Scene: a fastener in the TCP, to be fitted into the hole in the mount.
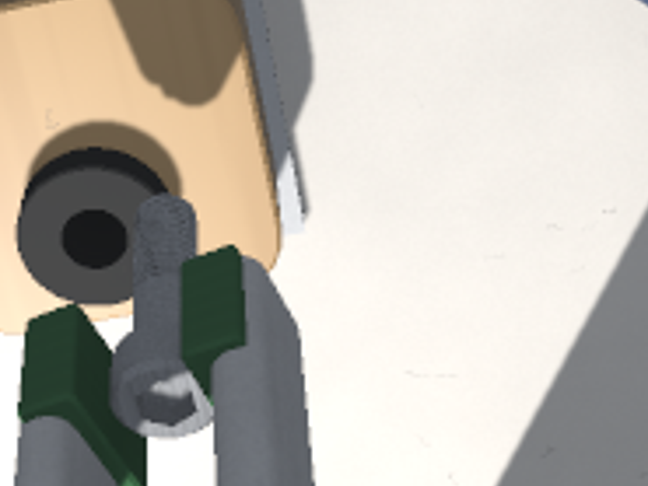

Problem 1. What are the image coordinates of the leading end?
(166, 217)

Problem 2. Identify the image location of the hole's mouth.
(94, 239)

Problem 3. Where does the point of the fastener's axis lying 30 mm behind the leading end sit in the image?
(166, 383)

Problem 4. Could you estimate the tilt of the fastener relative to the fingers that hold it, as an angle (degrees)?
0.0°

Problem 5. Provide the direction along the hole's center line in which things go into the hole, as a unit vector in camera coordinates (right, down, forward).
[0.03, -0.51, 0.86]

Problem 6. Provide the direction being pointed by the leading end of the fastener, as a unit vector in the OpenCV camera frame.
[0.01, -0.67, 0.75]

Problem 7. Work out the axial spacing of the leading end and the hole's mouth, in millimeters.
11.1 mm

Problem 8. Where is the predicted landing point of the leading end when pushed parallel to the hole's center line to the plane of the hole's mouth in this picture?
(167, 180)

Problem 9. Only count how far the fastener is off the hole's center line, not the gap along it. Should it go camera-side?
No.

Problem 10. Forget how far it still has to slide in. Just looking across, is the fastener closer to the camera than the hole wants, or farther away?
closer

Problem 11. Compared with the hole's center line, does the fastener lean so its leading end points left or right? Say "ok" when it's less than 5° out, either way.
ok

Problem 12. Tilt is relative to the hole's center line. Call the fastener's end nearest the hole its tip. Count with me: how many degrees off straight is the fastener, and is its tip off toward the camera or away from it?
11.1 degrees, toward the camera.

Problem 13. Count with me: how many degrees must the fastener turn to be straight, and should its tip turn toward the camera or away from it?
11.1 degrees, away from the camera.

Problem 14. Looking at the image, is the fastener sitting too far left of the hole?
No
